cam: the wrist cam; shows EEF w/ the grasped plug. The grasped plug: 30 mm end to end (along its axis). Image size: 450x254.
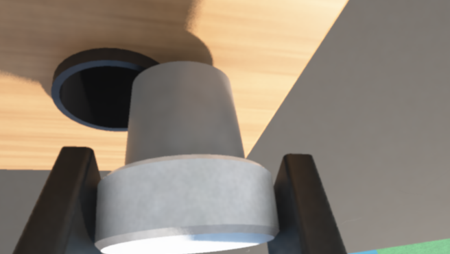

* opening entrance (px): (115, 100)
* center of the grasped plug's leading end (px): (182, 88)
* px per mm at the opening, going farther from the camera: 2.8
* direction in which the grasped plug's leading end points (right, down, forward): [-0.08, -0.92, 0.38]
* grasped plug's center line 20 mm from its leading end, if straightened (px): (187, 181)
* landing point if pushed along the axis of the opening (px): (182, 83)

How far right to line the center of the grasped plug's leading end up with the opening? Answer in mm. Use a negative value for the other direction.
-13.4

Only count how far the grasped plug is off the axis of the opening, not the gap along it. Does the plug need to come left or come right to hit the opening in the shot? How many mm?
Left, 13.4 mm

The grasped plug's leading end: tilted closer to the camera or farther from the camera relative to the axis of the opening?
closer

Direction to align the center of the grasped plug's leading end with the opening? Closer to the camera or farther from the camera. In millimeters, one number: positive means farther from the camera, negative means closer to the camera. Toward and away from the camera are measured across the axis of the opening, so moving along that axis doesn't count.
6.5

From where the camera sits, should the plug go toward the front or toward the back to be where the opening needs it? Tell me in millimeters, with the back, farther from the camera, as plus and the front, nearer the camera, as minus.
+6.5 mm

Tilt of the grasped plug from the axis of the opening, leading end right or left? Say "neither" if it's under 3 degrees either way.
neither

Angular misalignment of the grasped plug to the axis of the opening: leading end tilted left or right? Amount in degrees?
0 degrees
